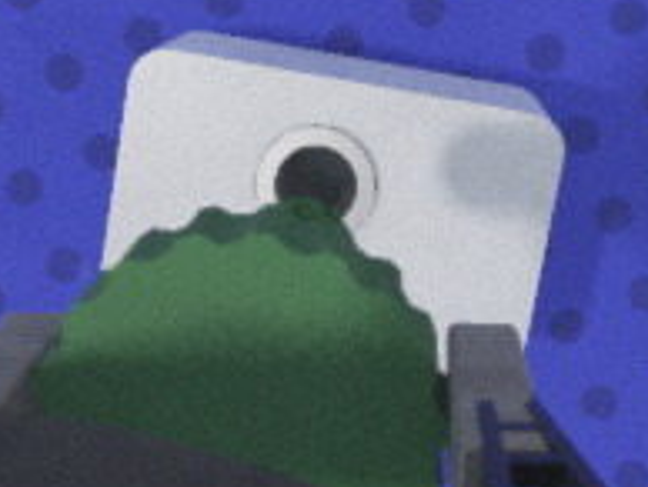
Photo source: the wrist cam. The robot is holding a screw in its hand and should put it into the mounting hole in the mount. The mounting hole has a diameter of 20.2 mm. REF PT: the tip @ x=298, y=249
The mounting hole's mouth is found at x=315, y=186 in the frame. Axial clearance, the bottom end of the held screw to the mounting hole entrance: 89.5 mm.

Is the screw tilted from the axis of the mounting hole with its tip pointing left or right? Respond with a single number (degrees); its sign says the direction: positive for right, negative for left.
0

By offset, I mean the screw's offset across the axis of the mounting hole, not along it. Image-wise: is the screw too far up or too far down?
Too far up

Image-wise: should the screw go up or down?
Down

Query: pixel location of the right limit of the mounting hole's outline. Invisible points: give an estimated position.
x=357, y=186

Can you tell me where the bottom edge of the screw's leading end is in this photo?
x=299, y=298

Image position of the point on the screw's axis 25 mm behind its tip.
x=287, y=285

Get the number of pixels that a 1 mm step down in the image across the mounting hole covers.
4.1

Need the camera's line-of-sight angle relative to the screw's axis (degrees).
14

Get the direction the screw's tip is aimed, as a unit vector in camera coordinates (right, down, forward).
[0.03, -0.19, 0.98]

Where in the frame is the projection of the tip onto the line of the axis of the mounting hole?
x=284, y=280

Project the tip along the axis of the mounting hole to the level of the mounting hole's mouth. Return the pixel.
x=326, y=162
